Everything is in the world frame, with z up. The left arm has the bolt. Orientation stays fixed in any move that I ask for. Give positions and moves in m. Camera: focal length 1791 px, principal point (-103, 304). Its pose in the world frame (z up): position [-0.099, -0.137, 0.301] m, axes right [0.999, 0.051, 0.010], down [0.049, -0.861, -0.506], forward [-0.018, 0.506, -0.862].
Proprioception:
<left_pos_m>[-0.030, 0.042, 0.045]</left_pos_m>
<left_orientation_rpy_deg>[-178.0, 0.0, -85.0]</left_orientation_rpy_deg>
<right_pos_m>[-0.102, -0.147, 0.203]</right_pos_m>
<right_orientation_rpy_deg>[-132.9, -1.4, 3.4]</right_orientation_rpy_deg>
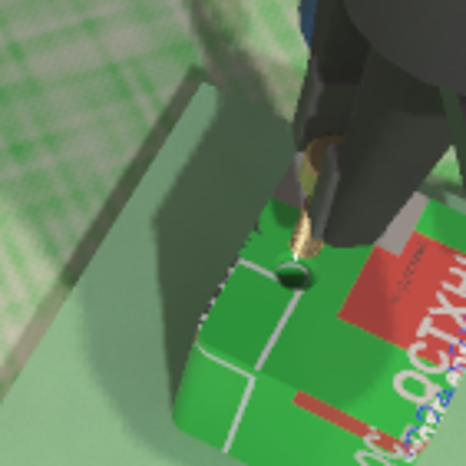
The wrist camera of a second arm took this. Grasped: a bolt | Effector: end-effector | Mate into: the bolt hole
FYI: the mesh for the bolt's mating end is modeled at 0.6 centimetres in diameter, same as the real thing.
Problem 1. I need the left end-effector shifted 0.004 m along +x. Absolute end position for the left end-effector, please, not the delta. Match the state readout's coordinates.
[-0.026, 0.042, 0.045]

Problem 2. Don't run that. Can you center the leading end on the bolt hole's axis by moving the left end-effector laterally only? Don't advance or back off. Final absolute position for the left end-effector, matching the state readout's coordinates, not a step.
[-0.030, 0.042, 0.045]
